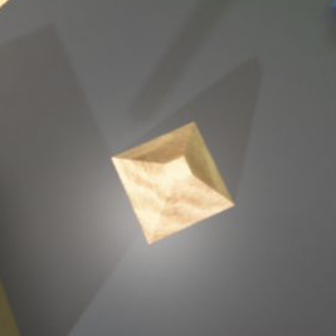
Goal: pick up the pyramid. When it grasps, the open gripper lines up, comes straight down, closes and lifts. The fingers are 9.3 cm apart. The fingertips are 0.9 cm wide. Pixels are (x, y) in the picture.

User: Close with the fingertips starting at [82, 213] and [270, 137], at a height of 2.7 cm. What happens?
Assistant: It's held firmly, and lifts cleanly.
